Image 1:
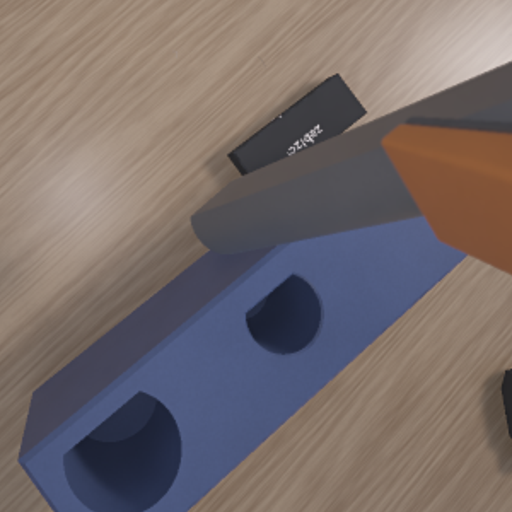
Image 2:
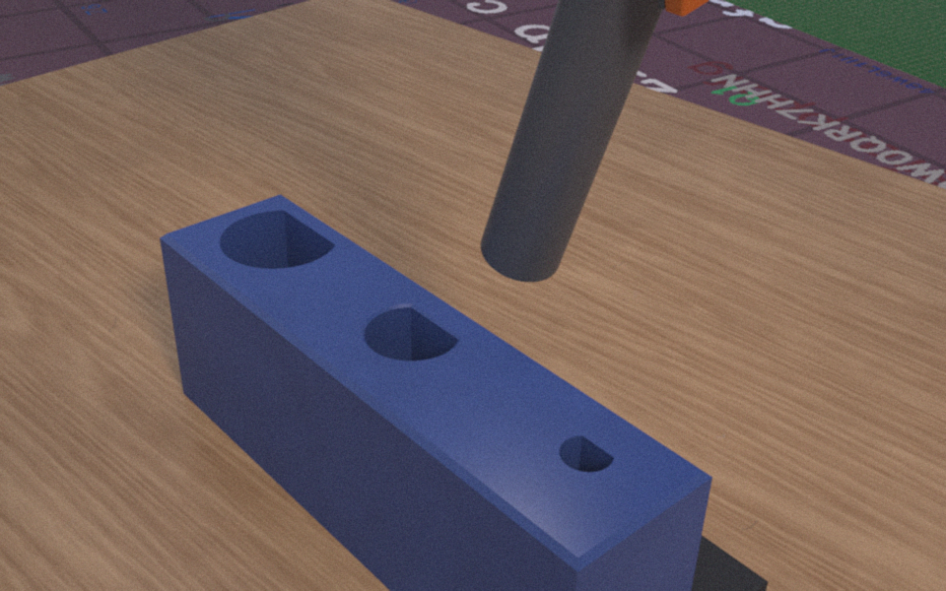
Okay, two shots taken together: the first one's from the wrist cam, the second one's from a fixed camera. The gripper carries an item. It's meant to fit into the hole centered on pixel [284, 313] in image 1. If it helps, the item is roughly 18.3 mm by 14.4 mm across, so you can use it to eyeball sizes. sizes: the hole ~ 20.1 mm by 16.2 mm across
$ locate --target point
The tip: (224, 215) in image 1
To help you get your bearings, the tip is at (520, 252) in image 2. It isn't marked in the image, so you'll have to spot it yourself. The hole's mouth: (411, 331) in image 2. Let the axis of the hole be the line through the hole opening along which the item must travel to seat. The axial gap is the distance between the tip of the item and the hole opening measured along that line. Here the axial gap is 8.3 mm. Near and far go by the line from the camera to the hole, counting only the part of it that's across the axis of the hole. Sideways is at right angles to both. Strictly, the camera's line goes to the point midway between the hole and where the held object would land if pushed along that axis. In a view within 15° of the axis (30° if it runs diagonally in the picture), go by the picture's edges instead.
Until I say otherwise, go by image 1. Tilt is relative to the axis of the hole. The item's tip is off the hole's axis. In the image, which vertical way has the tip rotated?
Down
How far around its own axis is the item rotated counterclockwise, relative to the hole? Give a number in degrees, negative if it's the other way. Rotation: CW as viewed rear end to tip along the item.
0
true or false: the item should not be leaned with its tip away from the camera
false
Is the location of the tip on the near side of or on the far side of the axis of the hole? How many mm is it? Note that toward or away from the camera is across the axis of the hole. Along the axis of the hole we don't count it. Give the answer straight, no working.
Near side, 25.1 mm
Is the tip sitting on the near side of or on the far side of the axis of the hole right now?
Near side
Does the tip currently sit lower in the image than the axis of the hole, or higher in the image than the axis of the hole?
Higher
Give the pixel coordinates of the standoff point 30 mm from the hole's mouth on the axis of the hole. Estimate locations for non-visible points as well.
(337, 343)
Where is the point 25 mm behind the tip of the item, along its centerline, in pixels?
(282, 196)
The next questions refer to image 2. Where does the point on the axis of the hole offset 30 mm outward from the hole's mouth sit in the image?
(410, 205)
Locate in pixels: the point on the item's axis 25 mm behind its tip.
(551, 167)
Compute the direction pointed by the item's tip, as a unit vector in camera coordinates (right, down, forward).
[-0.22, 0.67, 0.71]
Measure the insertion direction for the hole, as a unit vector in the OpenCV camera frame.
[-0.02, 0.84, 0.54]
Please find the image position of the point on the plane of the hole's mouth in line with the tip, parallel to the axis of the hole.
(518, 283)
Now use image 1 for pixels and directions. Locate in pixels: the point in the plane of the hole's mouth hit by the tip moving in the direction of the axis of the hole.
(215, 214)
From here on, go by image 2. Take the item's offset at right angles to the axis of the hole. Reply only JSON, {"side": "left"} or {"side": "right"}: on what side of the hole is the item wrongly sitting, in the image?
{"side": "right"}
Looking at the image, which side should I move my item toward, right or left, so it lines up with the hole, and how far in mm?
Left, 23.1 mm
